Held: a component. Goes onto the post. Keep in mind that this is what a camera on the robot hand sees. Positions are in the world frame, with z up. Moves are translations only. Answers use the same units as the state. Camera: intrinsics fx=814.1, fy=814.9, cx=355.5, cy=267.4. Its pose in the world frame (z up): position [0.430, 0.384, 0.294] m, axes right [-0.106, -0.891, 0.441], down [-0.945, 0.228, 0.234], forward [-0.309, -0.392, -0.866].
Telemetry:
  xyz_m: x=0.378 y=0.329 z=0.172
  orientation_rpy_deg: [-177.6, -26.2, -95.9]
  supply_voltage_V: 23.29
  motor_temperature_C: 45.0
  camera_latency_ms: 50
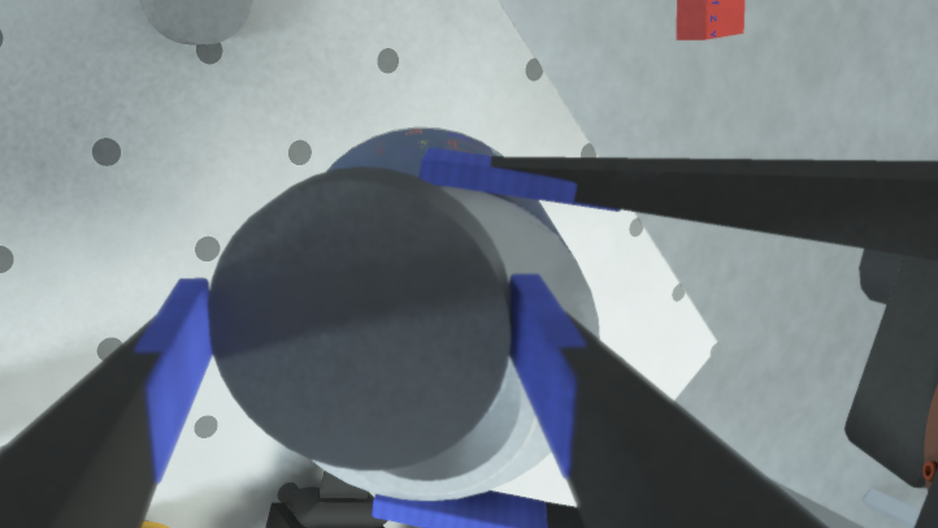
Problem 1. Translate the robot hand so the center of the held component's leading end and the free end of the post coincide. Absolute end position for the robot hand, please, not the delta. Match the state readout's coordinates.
x=0.353 y=0.316 z=0.168
